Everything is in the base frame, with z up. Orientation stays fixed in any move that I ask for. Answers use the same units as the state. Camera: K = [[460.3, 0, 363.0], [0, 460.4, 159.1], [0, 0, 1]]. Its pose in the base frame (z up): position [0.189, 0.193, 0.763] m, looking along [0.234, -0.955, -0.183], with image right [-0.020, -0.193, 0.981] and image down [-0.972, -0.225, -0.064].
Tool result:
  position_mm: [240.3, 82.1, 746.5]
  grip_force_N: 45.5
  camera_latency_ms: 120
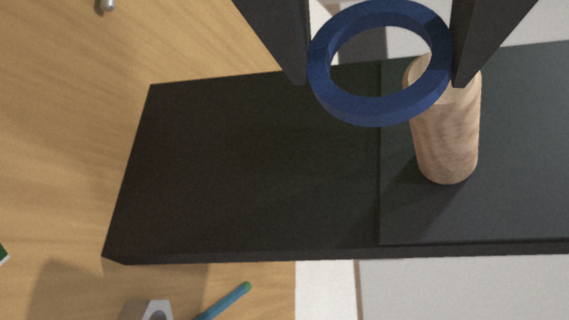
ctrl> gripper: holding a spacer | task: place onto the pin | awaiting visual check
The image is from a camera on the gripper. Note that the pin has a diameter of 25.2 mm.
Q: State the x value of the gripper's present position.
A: 240.3 mm
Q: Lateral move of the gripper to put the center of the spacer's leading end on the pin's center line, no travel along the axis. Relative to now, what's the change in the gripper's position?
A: [13.7, -3.3, 15.1]
